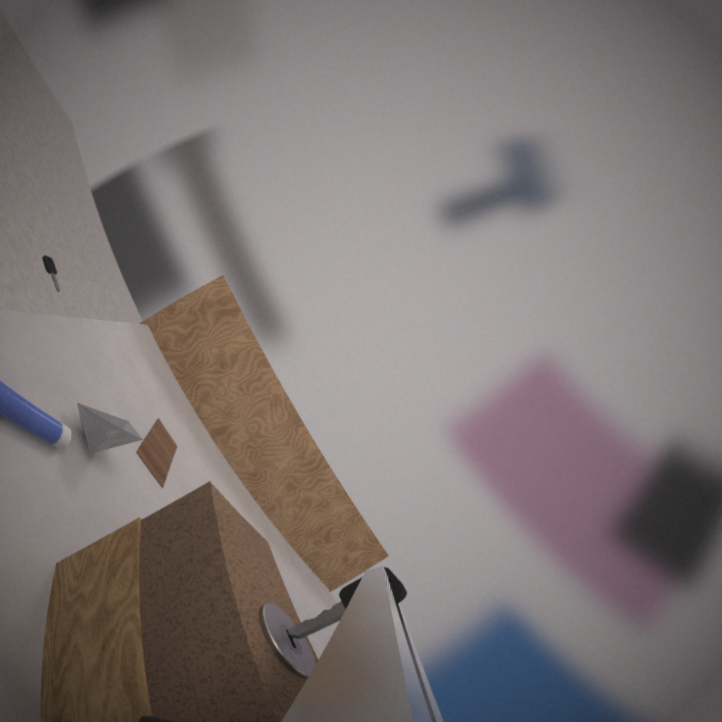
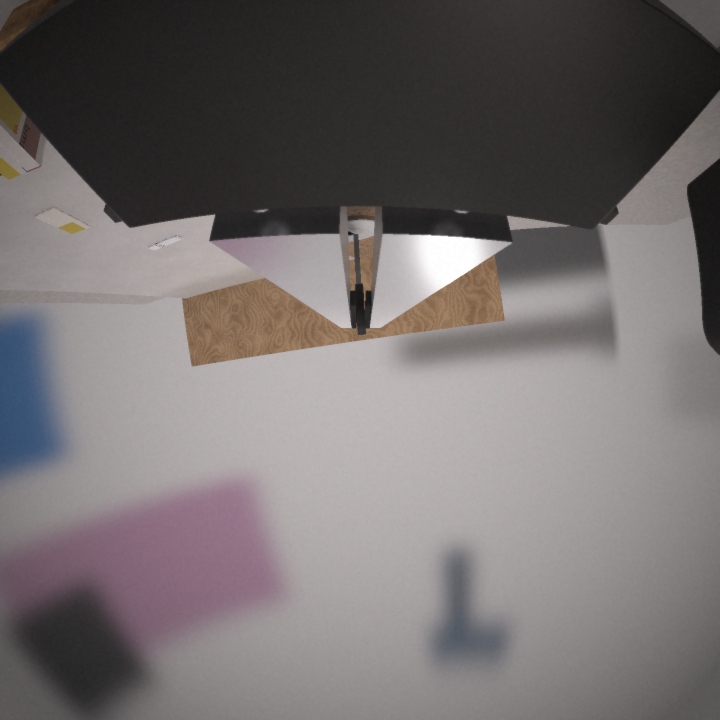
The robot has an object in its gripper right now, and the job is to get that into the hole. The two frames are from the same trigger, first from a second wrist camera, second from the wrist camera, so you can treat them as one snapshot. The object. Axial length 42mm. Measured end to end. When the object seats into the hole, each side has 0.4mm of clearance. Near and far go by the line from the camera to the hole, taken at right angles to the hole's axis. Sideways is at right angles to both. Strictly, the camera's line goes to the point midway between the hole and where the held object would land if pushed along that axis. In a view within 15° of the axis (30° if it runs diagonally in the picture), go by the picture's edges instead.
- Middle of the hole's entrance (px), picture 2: (348, 233)
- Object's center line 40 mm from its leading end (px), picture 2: (361, 330)
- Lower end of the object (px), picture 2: (355, 234)

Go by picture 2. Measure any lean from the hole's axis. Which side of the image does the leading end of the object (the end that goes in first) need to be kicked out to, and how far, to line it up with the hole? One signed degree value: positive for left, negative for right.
5°

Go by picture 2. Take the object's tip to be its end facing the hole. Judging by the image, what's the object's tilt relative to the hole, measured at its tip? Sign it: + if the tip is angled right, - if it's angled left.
5°

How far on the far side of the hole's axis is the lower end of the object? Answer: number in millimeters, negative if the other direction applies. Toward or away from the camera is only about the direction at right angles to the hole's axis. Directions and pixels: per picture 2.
-1

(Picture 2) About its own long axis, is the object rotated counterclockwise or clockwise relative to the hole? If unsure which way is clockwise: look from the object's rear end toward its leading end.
Clockwise

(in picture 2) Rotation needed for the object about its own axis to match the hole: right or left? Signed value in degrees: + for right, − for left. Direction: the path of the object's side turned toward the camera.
-27
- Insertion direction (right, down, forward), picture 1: [-0.83, 0.49, -0.26]

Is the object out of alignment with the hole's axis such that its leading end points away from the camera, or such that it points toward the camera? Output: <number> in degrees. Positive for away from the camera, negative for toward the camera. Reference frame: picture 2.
-2

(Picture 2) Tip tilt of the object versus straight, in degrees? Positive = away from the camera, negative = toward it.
-2°
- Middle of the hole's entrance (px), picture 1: (290, 638)
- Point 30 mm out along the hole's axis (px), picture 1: (364, 598)
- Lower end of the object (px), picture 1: (290, 634)
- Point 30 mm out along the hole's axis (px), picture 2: (358, 302)
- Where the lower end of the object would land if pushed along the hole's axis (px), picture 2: (355, 231)

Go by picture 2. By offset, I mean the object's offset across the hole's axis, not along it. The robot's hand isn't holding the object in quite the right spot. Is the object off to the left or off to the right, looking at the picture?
It's off to the right.

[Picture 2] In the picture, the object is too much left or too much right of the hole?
Too much right
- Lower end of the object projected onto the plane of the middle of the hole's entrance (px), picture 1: (286, 636)

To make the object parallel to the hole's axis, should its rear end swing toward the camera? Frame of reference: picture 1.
Yes

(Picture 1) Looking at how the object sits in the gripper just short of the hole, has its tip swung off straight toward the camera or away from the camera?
Its tip has swung 5° toward the camera.
